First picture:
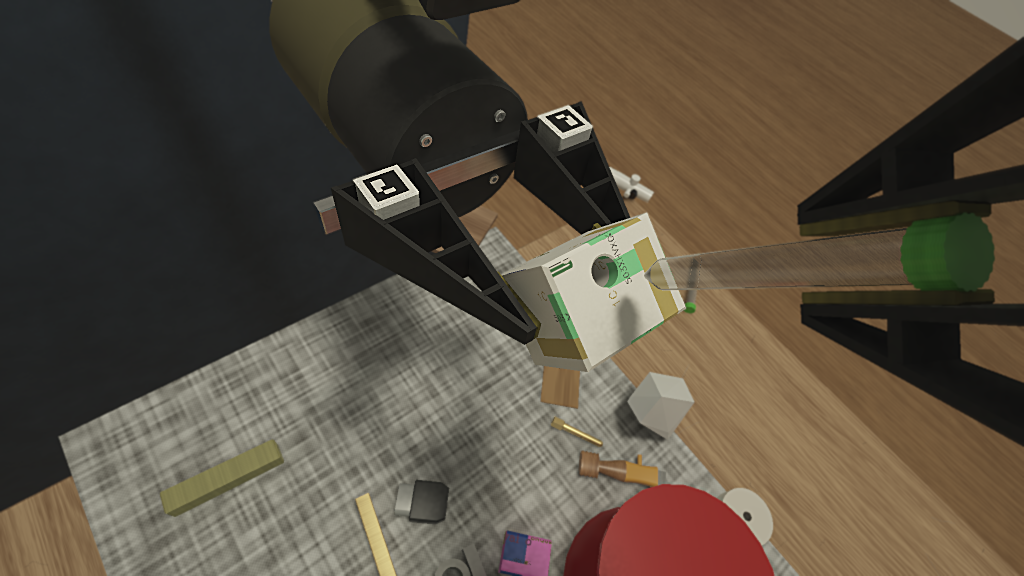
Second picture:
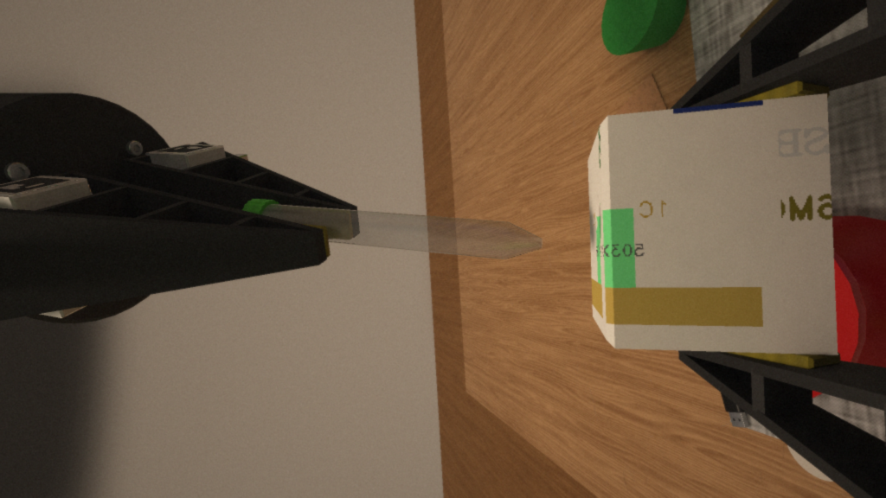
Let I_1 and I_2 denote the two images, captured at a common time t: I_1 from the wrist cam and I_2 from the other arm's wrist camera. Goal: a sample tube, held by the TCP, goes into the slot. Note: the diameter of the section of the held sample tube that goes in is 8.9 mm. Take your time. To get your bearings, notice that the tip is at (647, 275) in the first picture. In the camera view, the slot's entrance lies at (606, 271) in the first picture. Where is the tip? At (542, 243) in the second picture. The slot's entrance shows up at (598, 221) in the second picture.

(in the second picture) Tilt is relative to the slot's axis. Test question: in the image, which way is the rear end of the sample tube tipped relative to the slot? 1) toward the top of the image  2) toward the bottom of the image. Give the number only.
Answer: 1

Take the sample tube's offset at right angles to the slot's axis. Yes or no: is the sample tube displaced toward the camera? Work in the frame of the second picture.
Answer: No

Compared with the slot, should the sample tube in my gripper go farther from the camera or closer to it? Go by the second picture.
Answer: It should go closer to the camera.
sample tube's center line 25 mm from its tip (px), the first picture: (707, 271)
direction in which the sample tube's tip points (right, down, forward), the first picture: [-0.32, 0.02, 0.95]
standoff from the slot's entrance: 11.9 mm
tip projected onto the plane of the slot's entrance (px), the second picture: (596, 242)
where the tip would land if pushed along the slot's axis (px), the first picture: (622, 279)

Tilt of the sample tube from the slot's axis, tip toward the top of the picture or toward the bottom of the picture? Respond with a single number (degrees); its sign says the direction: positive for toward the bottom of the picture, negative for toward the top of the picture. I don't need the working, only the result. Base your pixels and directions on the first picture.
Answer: -2

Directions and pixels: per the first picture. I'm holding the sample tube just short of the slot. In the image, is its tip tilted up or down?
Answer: Up
